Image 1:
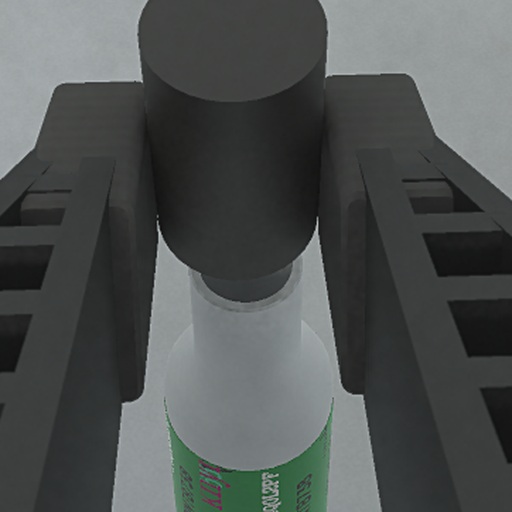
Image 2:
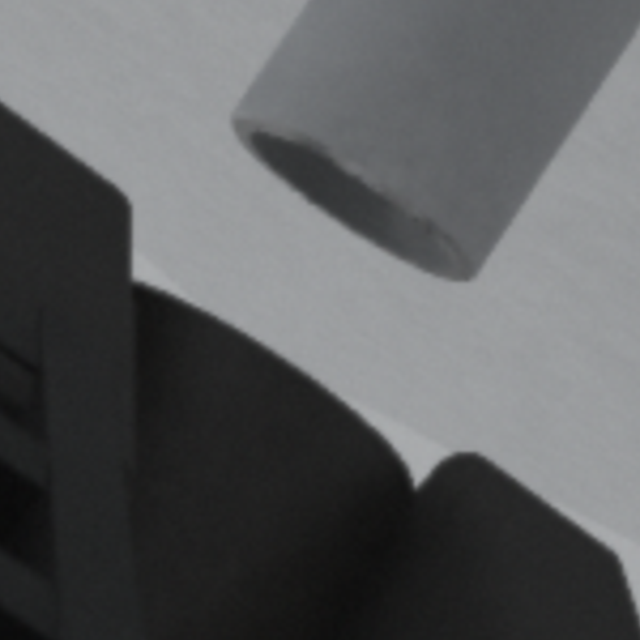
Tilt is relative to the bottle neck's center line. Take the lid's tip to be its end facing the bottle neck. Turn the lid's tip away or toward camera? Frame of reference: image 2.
toward
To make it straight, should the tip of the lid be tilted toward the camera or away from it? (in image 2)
The tip should be tilted 4.7° toward the camera.
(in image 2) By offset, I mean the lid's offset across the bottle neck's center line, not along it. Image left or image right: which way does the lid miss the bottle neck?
Image right
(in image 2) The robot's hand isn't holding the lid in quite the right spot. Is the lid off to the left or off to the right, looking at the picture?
It's off to the right.
